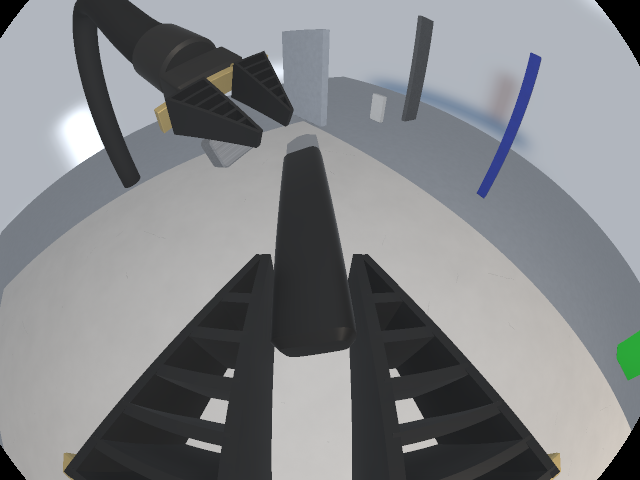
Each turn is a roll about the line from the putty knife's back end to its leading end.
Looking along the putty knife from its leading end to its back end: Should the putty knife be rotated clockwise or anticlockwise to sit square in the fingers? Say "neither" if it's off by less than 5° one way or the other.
anticlockwise

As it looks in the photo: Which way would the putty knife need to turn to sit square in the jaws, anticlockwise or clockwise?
clockwise

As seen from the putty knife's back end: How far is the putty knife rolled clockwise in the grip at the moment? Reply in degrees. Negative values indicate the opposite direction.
-18
